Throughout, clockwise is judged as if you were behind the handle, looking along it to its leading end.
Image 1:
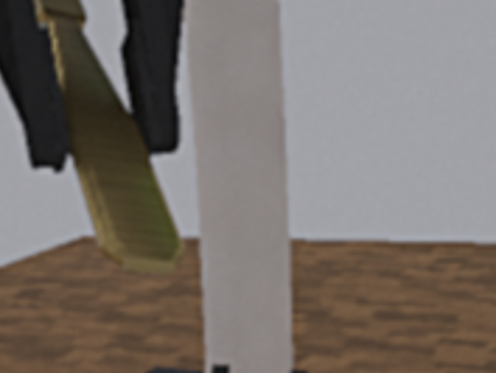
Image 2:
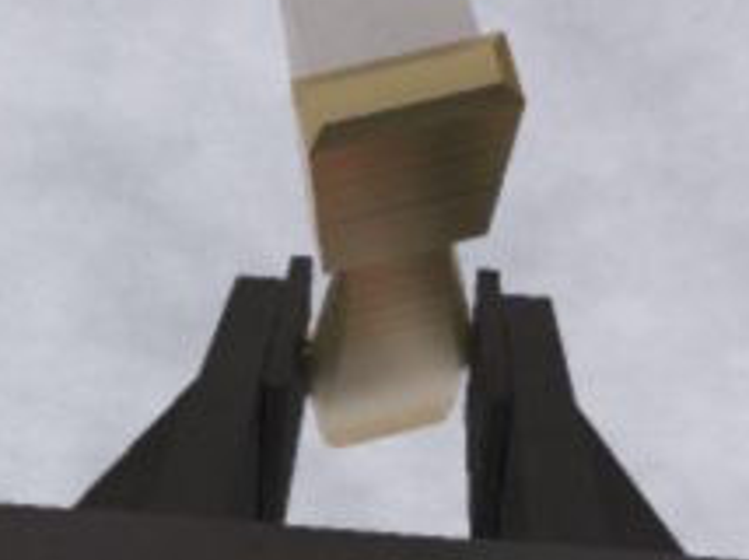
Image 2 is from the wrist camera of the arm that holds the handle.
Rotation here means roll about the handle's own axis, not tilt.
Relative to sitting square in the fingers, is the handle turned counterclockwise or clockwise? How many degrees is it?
Counterclockwise, 18 deg
